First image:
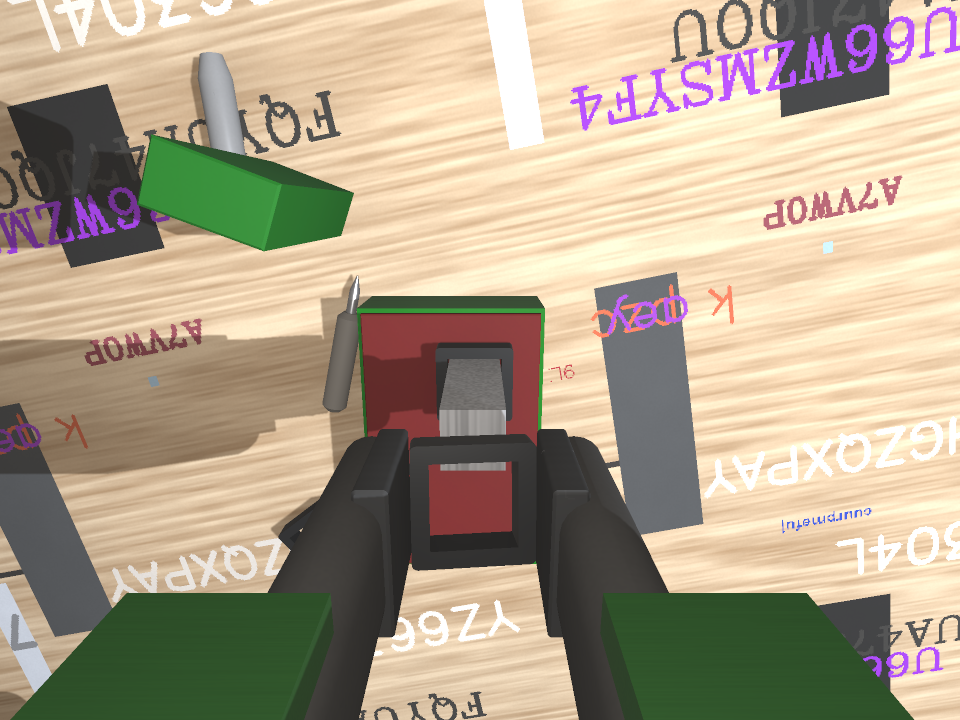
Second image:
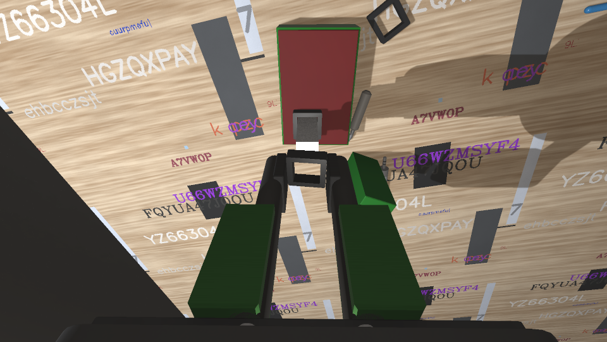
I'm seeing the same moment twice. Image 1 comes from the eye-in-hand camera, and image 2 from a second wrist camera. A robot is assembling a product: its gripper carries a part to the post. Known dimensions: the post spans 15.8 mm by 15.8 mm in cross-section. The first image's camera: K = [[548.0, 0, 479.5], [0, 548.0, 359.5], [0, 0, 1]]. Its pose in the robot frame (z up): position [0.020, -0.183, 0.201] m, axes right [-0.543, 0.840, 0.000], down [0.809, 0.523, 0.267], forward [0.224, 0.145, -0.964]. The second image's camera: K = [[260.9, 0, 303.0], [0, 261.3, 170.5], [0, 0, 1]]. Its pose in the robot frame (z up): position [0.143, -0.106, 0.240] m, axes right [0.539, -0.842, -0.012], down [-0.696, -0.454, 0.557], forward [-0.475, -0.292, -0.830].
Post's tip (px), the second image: (307, 151)
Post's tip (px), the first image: (472, 440)
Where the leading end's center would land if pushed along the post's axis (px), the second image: (307, 148)
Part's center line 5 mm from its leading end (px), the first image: (472, 501)
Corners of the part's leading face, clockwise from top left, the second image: (287, 148), (327, 151), (325, 179), (289, 176)
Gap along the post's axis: 20.8 mm
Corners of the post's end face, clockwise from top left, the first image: (439, 409), (506, 409), (505, 470), (440, 470)
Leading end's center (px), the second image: (307, 164)
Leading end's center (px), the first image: (470, 493)
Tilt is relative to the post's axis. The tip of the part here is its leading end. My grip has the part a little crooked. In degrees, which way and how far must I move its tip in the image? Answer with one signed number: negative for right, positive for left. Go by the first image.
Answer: -6°
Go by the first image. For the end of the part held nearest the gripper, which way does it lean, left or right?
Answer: right
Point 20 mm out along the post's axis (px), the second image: (307, 167)
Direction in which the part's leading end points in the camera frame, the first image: [-0.10, -0.09, 0.99]
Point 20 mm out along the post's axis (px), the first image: (471, 480)
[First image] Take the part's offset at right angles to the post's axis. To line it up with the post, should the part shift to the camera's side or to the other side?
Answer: the camera's side
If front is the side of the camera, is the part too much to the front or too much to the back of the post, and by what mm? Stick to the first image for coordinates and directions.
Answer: Too much to the back, 2.4 mm.
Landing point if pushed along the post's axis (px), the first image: (472, 449)
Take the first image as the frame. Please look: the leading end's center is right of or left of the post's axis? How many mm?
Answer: Left, 0.1 mm
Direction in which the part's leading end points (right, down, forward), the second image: [0.12, -0.69, 0.71]
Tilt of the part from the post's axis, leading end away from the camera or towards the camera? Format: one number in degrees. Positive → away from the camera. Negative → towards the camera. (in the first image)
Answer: 10
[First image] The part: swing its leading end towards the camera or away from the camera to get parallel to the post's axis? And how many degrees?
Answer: Towards, 10°
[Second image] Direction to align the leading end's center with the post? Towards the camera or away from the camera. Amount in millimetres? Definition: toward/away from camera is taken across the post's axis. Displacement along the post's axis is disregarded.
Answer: Away, 2.4 mm
